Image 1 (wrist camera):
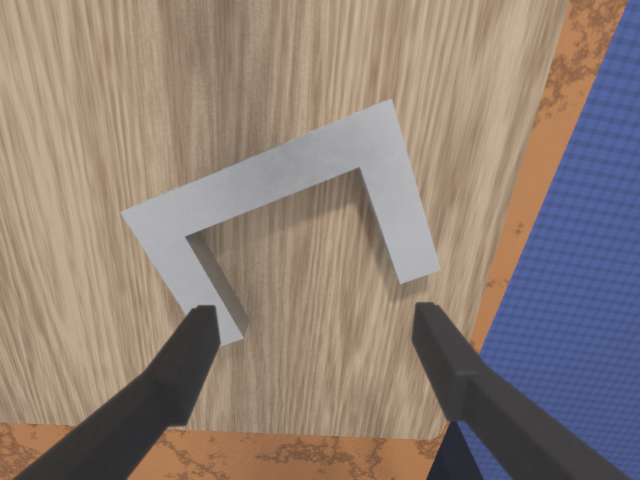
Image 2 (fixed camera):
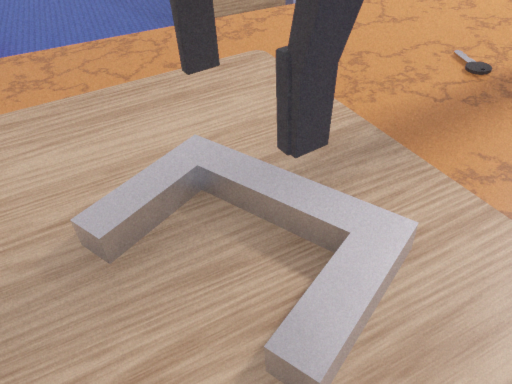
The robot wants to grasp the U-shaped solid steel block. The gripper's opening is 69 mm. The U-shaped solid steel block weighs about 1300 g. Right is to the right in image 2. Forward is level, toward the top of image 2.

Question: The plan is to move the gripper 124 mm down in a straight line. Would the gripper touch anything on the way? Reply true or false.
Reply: true
